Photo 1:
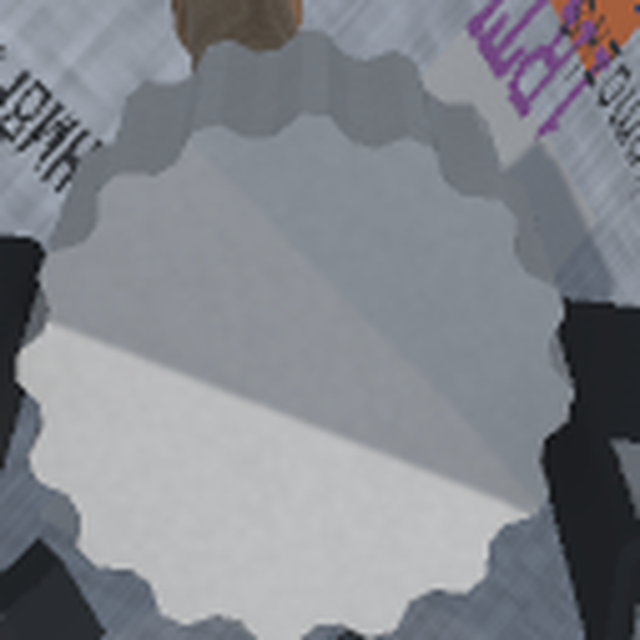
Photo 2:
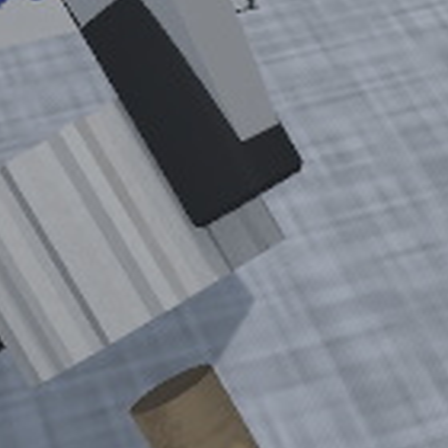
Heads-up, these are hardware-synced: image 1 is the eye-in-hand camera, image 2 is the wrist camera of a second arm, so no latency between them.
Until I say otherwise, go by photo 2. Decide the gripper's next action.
Swing the grasped dial's rear end 9° towards the camera, pivoting on its leading end. Move the grasped dial 2 mm left and 4 mm towards the camera. Then slide it straight on.
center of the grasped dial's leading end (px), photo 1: (296, 266)
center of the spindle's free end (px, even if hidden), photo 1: (293, 295)
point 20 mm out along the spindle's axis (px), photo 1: (331, 491)
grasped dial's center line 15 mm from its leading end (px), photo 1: (295, 375)
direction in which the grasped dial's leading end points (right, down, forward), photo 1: [0.01, -0.14, 0.99]
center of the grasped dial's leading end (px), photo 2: (158, 312)
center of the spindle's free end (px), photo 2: (170, 389)
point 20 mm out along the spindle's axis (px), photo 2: (48, 181)
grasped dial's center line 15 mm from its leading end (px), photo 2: (68, 161)
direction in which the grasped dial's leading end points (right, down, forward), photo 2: [0.51, 0.86, 0.01]
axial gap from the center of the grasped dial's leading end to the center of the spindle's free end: 5 mm
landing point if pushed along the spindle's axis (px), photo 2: (189, 366)
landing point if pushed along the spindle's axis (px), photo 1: (287, 221)

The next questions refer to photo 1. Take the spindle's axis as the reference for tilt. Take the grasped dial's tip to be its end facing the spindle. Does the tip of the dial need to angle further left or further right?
Further left

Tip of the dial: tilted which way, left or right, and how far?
4° to the right

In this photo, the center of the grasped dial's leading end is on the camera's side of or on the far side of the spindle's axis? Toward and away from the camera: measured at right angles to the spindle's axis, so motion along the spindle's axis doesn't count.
camera's side
